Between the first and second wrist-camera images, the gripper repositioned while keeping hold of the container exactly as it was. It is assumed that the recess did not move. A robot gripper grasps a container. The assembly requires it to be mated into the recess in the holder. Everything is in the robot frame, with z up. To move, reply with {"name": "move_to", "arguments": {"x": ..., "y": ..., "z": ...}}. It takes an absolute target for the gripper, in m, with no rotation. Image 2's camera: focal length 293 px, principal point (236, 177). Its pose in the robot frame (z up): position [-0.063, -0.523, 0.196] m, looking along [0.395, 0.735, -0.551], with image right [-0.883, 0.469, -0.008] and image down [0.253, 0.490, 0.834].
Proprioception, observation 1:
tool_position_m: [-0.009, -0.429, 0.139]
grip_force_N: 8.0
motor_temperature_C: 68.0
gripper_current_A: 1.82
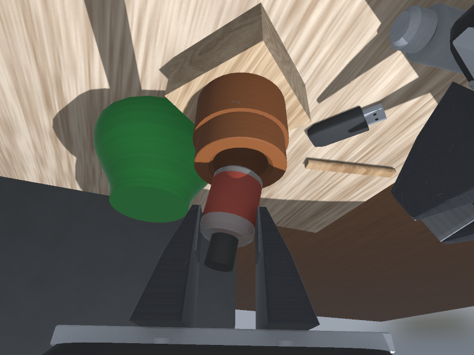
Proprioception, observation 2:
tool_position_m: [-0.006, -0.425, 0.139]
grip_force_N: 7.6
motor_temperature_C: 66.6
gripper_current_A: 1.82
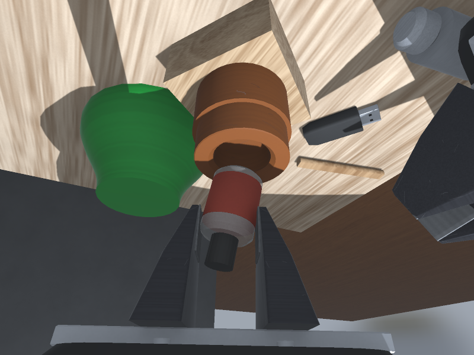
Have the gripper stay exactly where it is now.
{"name": "move_to", "arguments": {"x": -0.006, "y": -0.425, "z": 0.139}}
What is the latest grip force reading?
7.6 N
